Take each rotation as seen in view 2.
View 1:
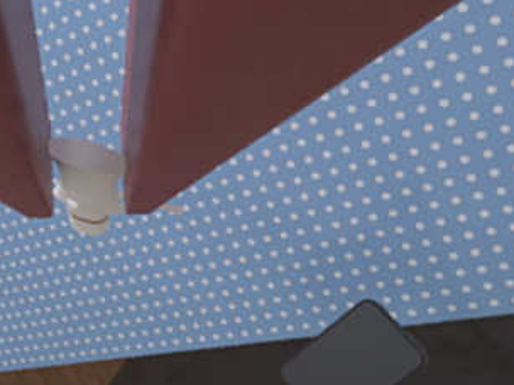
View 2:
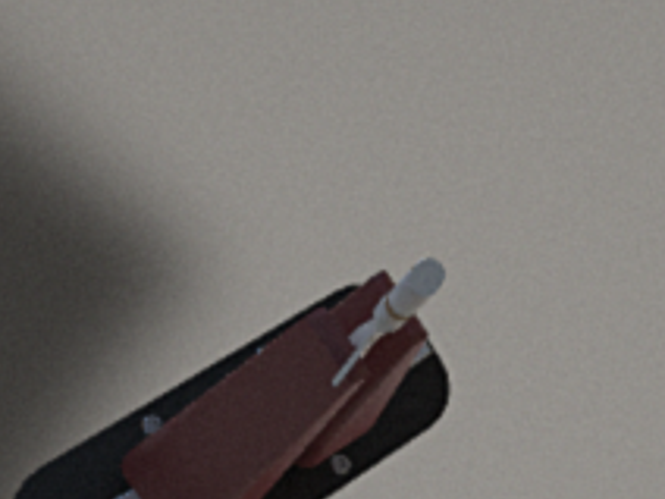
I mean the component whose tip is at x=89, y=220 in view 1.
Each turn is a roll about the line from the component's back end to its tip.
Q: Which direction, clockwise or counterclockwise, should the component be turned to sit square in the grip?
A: clockwise
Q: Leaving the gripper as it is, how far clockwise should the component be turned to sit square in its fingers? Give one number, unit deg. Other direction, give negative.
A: 18
